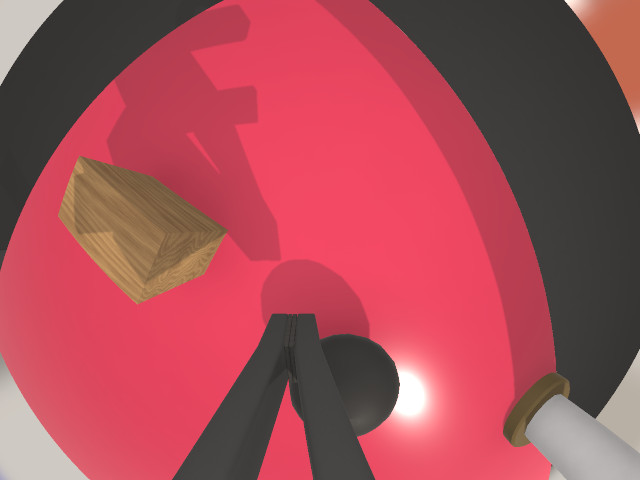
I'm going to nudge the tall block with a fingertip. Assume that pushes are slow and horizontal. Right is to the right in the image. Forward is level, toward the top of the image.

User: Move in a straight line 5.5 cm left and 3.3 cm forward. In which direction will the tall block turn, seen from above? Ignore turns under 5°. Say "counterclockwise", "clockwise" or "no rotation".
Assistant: no rotation

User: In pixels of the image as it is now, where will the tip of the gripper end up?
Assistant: (172, 254)

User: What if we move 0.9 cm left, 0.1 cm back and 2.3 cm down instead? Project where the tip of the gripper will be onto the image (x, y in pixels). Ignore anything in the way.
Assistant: (279, 314)

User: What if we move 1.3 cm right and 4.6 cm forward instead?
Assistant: (326, 222)

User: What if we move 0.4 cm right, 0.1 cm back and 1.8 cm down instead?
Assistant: (306, 319)
